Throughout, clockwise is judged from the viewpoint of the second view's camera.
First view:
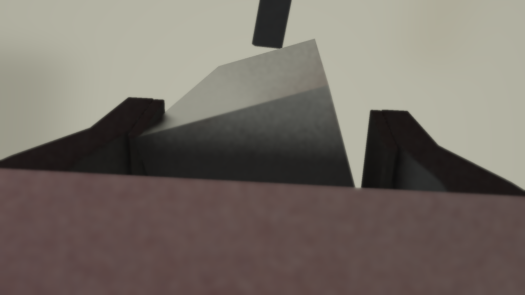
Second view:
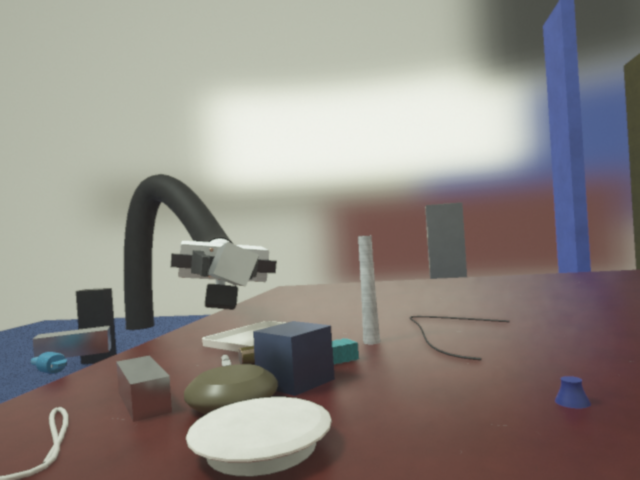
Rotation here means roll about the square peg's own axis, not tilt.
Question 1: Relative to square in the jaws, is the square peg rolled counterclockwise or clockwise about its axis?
Clockwise
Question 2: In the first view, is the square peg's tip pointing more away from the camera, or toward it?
Away
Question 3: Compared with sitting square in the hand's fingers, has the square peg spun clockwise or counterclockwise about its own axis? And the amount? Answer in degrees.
19° clockwise
